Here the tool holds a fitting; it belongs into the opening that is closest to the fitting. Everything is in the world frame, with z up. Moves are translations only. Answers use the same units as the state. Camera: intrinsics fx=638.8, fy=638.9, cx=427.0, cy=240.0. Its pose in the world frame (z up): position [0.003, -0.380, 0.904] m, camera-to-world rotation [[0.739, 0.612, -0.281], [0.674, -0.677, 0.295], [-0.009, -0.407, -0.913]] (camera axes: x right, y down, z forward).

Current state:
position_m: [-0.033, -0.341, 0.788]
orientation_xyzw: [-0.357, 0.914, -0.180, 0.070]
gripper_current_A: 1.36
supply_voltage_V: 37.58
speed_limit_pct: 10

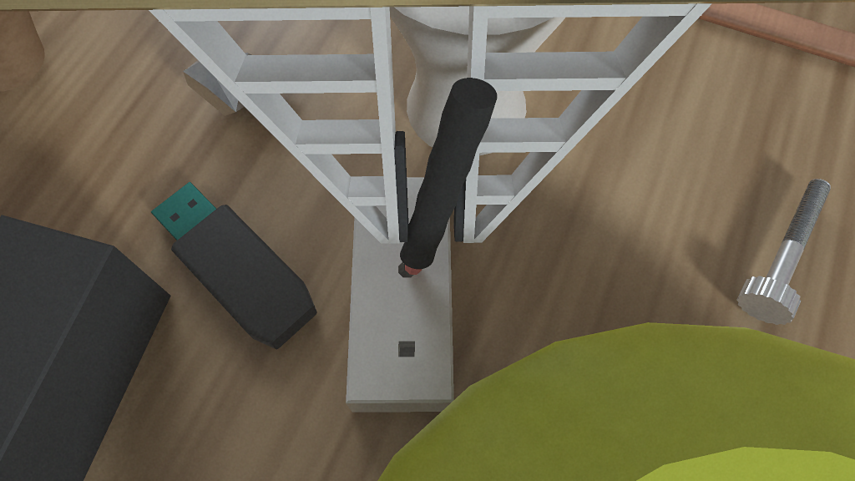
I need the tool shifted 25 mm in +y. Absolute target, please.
[-0.033, -0.316, 0.788]

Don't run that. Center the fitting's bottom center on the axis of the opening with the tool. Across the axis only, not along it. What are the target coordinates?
[-0.034, -0.342, 0.788]
